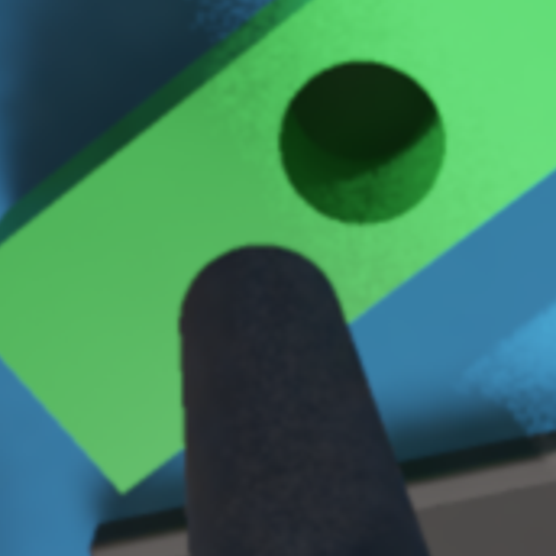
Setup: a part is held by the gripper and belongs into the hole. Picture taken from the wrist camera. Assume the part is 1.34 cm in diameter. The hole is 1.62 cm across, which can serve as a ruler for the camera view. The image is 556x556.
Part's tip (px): (260, 323)
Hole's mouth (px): (362, 143)
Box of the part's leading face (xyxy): [178, 243, 342, 400]
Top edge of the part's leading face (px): (258, 243)
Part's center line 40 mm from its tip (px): (298, 512)
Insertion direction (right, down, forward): [-0.05, -0.30, 0.95]
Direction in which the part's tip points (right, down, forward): [-0.15, -0.30, 0.94]
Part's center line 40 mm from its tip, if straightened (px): (230, 514)
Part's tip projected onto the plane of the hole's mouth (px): (275, 235)
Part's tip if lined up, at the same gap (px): (365, 215)

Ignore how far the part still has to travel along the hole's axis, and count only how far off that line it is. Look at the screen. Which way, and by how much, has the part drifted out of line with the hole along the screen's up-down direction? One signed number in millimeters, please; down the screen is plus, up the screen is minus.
+8.9 mm

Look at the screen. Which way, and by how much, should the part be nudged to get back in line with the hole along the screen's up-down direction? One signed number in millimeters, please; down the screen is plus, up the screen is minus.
-8.9 mm

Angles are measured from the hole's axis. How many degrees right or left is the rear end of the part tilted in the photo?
5.9° right.
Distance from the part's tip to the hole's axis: 12.4 mm
